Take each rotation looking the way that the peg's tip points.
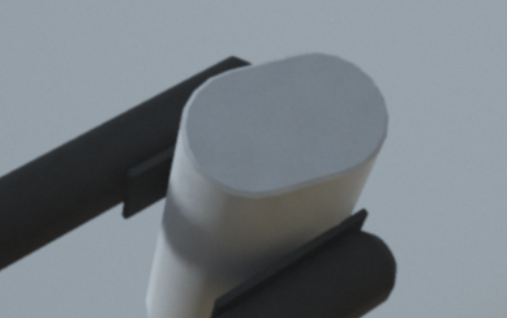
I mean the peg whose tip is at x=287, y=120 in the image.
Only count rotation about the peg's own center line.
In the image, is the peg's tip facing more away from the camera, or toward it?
Toward

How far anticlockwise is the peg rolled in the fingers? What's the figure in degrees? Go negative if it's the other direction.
15

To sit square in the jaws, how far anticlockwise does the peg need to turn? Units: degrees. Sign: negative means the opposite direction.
-15
